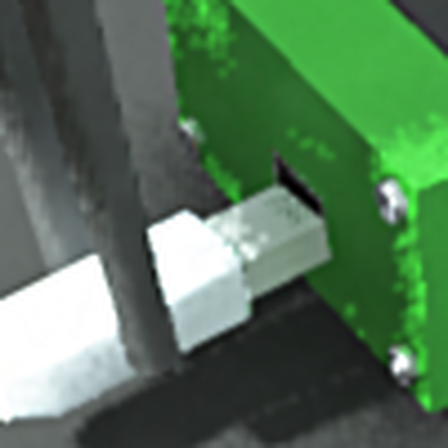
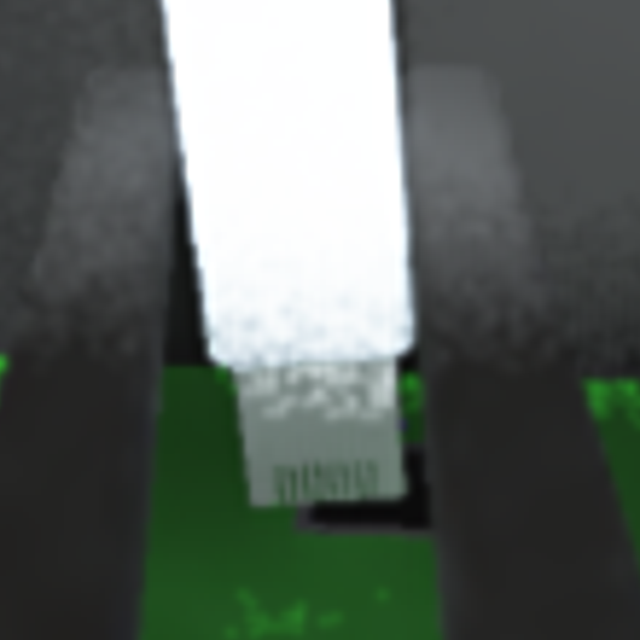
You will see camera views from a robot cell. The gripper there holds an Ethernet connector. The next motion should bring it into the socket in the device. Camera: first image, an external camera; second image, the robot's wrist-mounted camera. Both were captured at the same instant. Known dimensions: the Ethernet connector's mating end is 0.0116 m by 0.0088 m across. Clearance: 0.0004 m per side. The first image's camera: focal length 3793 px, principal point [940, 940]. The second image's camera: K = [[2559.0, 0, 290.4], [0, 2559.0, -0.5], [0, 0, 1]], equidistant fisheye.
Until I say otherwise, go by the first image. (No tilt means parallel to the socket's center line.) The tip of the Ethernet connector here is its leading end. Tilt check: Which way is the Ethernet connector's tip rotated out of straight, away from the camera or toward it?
The tip is rotated 3° away from the camera.
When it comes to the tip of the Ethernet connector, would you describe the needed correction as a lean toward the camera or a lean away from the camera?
Toward
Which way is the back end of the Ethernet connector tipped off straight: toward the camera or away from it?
The back end is tipped toward the camera.
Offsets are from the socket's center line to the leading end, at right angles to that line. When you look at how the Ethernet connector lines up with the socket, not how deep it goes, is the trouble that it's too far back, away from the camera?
No
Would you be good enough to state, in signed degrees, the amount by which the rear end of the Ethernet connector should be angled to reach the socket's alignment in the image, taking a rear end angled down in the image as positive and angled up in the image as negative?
-3°
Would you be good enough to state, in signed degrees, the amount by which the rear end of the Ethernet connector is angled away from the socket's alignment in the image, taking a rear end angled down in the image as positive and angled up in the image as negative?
+3°
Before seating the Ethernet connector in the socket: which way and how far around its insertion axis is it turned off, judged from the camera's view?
counterclockwise 4°
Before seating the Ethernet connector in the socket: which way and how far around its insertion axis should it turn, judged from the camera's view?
clockwise 4°
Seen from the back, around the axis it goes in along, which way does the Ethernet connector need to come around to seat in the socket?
Clockwise
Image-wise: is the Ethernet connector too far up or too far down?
Too far down
